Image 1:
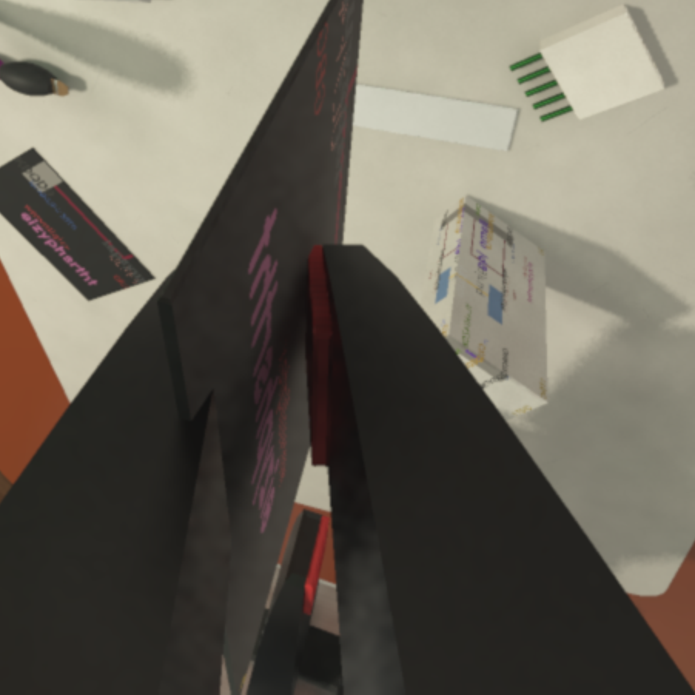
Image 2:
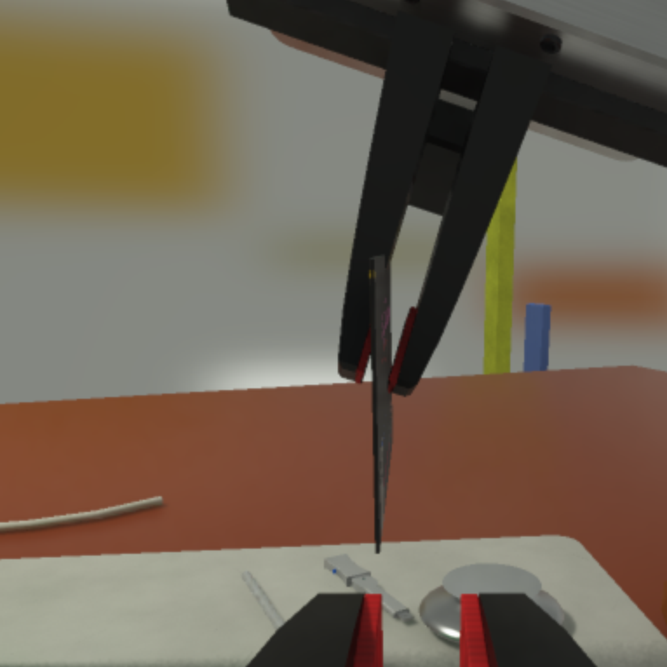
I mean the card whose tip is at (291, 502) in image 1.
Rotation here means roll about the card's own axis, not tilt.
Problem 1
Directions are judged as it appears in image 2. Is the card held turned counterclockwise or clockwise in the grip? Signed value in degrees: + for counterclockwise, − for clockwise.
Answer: +17
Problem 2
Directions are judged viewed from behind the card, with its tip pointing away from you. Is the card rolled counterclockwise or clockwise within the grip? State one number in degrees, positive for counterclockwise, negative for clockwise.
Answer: -17
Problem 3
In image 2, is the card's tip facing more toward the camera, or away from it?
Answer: Toward
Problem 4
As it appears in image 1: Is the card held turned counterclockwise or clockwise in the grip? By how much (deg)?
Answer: Clockwise, 17°
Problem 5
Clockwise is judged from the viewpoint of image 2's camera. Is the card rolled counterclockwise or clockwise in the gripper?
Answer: Counterclockwise
